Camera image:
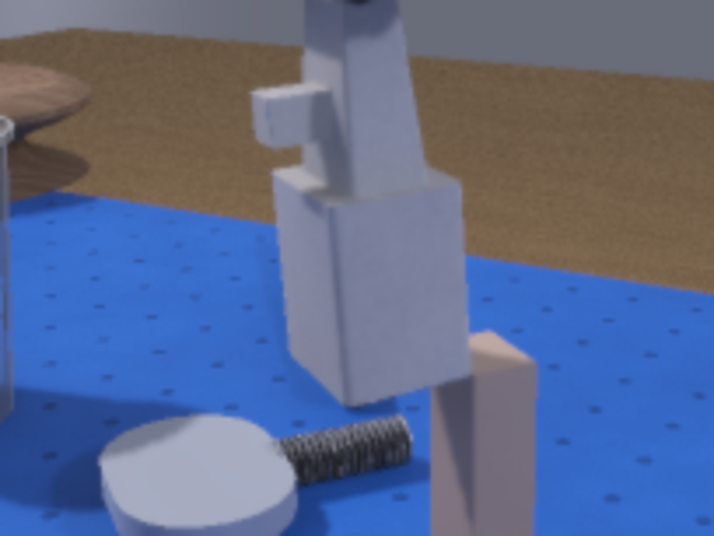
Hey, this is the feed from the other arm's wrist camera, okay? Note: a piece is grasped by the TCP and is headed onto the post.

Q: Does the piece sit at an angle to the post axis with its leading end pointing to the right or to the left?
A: Right

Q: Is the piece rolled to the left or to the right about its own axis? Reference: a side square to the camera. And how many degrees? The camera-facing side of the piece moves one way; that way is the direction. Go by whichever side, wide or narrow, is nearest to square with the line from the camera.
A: Right, 22 degrees

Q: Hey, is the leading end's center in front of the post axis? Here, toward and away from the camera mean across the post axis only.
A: Yes

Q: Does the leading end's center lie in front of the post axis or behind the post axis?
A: In front

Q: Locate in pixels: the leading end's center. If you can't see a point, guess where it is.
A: (378, 365)

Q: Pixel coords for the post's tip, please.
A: (482, 352)

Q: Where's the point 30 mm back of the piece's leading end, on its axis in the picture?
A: (357, 100)

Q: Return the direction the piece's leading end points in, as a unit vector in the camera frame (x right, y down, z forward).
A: [0.05, 0.96, 0.29]

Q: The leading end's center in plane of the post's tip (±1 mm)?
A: Yes

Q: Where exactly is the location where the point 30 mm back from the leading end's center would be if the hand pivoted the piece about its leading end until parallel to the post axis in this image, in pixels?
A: (373, 98)

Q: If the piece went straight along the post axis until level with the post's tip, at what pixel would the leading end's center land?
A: (378, 372)

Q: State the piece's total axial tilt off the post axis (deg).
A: 3 degrees
